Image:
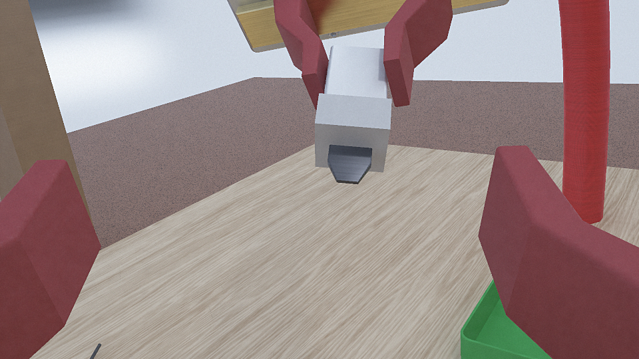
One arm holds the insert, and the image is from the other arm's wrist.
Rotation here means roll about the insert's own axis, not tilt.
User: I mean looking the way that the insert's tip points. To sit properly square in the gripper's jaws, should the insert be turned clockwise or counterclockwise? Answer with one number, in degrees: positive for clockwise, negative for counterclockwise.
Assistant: 17

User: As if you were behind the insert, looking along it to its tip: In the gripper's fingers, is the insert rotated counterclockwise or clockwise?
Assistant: Counterclockwise

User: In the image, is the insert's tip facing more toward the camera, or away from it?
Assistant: Toward

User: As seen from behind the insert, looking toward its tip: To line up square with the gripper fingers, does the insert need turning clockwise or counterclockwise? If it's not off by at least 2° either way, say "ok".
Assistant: Clockwise

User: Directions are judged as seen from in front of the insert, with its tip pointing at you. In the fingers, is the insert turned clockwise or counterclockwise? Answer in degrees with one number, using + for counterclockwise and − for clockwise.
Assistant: -17
